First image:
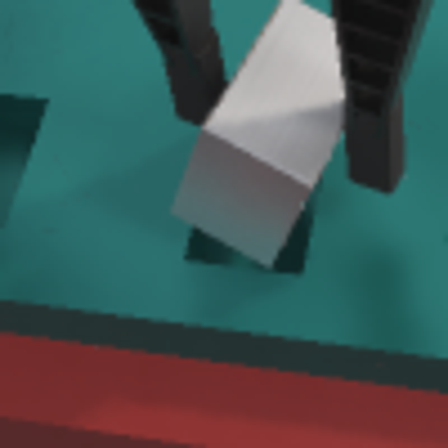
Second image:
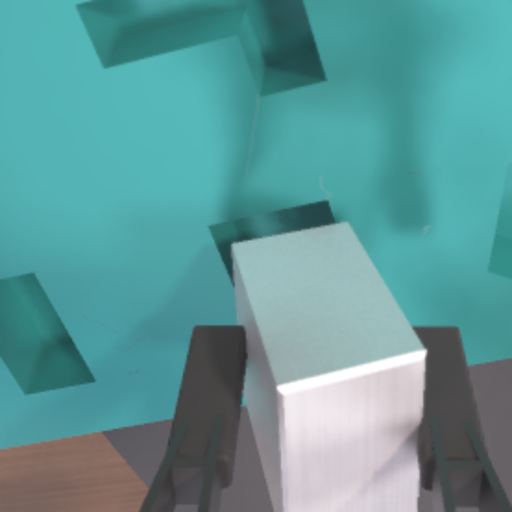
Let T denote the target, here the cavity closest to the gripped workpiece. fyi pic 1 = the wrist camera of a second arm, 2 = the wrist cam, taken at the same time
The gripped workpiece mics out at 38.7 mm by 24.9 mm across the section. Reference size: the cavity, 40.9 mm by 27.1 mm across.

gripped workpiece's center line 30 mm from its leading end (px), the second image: [336, 413]
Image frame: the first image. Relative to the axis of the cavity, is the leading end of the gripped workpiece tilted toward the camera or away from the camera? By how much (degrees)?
away, 7°
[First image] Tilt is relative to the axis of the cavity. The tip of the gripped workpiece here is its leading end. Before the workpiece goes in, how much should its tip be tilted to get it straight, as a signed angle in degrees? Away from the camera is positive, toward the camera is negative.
-7°
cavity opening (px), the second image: [293, 283]
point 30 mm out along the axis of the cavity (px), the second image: [286, 396]
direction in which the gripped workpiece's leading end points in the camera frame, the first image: [-0.24, 0.58, 0.78]
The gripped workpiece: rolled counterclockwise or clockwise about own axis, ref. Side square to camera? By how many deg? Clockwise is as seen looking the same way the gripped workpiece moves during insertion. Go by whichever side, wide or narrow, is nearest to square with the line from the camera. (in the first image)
clockwise, 5°
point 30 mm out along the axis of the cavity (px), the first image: [247, 115]
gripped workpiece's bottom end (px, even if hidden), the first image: [257, 174]
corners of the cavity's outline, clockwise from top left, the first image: [222, 109], [333, 121], [302, 275], [183, 260]
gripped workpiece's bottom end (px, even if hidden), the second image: [292, 305]
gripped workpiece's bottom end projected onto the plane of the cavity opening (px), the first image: [260, 189]
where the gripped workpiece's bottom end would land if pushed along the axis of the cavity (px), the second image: [293, 284]
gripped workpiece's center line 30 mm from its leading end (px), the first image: [288, 108]
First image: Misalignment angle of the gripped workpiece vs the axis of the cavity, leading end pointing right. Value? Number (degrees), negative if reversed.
-17
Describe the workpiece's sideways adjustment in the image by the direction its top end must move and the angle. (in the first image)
Left, 17°
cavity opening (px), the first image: [260, 188]
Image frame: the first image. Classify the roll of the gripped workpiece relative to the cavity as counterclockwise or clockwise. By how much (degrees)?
clockwise, 15°
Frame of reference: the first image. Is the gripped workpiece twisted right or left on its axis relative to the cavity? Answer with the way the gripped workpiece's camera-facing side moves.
left
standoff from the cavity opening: 6.5 mm
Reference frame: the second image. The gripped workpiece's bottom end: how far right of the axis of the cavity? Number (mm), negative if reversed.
0.0
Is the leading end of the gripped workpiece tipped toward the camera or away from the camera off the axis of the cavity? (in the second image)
away
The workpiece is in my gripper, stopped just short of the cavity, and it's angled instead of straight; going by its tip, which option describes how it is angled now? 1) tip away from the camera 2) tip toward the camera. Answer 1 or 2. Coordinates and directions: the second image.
1
